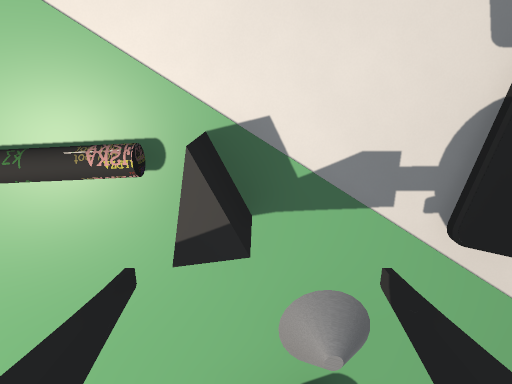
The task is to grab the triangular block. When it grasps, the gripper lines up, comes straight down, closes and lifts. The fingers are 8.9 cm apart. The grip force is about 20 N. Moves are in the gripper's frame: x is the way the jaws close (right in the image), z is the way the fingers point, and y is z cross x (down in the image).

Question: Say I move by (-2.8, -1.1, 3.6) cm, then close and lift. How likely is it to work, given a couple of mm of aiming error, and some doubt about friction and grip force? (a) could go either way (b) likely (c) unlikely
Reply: b

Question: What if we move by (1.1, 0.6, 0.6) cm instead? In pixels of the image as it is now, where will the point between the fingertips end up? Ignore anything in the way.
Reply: (285, 280)

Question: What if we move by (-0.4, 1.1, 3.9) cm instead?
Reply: (249, 251)

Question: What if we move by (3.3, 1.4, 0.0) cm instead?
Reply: (346, 309)

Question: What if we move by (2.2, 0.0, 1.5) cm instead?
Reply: (312, 255)
